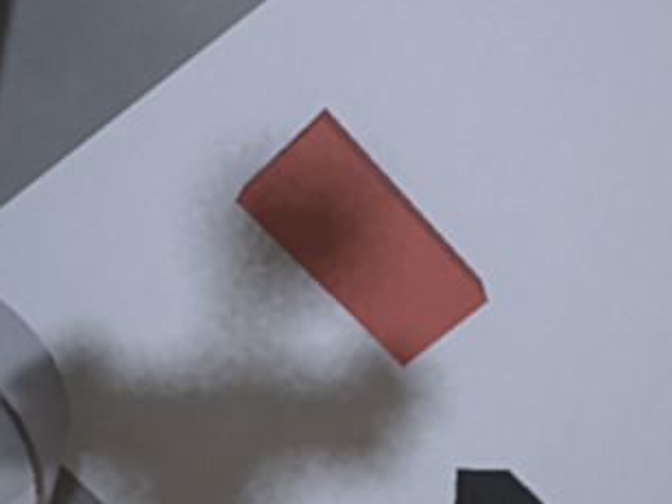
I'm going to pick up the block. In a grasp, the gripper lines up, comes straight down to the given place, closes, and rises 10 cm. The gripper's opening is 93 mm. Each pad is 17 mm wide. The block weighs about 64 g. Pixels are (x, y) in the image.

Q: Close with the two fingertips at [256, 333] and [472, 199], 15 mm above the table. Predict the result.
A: It's held firmly, and lifts cleanly.
